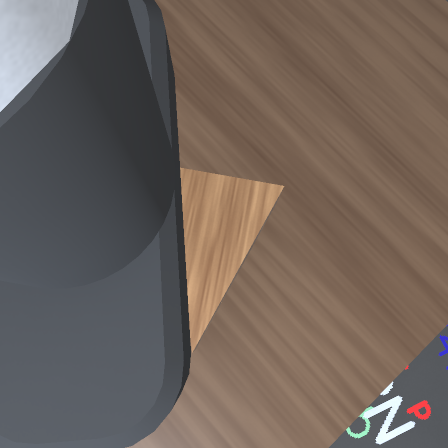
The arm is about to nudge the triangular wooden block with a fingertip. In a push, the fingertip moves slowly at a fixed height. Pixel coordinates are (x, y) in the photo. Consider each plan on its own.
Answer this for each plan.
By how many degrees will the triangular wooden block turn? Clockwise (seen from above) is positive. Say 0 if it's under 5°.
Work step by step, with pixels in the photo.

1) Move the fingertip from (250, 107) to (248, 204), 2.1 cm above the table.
Center of mass: (216, 237)
Looking along the push, its line passes 1.5 cm left of the center of mass.
Pushing on the left turns it clockwise.
Answer: 16

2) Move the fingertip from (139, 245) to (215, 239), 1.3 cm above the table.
Center of mass: (216, 237)
The line of the push goes through the center of mass.
That leaves almost no lever to turn it.
Answer: 0

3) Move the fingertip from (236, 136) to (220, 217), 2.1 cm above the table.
Center of mass: (216, 237)
The line of the push goes through the center of mass.
That leaves almost no lever to turn it.
Answer: 0
